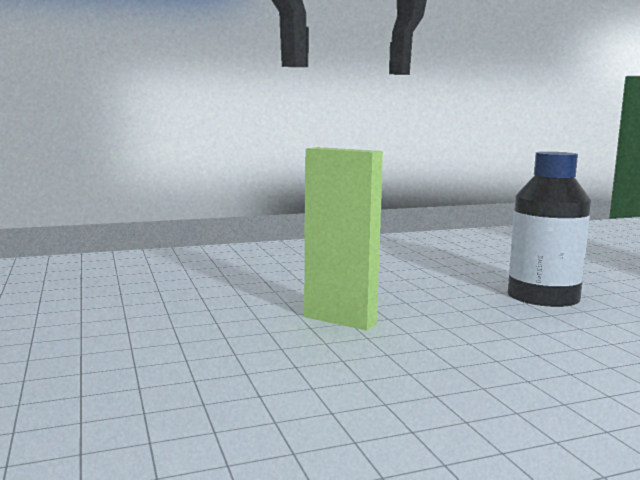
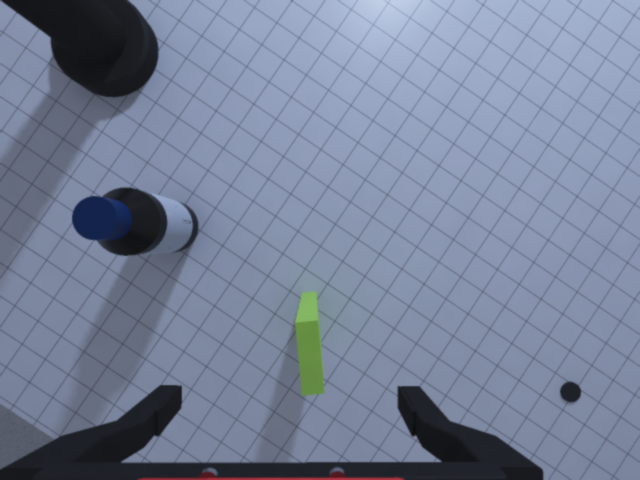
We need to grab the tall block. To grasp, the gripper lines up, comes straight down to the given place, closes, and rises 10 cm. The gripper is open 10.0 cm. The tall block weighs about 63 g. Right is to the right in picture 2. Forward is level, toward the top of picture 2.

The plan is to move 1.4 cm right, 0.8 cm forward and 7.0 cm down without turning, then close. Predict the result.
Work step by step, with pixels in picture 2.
Open fingertips: (246, 333) and (389, 334)
Their height above the table: 8.5 cm
Way in: clear.
The fingers overlap it by 2.4 cm from their tips.
Width at the pads: 1.5 cm
Once gripped, the pads press on it head-on.
Weight: about 63 g
Center of mass: (310, 331), 0.8 cm horizontally from the middle of where it's gripped
The pads can hold that.
Answer: It's held firmly, and lifts cleanly.

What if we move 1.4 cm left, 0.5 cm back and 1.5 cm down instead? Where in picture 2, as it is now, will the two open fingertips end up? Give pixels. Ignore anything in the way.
(166, 391) and (362, 392)

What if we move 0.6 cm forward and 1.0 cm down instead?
(191, 374) and (391, 375)

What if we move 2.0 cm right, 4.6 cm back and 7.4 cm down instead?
(256, 406) and (396, 406)

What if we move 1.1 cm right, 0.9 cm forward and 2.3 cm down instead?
(222, 356) and (405, 357)

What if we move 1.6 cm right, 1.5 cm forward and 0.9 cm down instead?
(223, 355) and (424, 356)

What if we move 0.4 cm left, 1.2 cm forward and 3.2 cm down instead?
(200, 345) and (375, 346)
